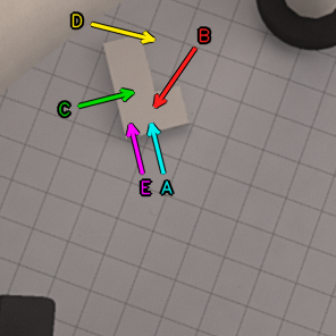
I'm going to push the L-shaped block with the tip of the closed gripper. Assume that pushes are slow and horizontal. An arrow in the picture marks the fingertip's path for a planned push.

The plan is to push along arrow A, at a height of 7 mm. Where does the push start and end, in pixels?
From (163, 172) to (151, 124)

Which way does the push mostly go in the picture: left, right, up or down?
up

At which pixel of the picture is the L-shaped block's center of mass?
(142, 91)

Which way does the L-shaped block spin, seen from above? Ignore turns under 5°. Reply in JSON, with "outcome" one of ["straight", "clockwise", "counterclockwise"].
{"outcome": "straight"}
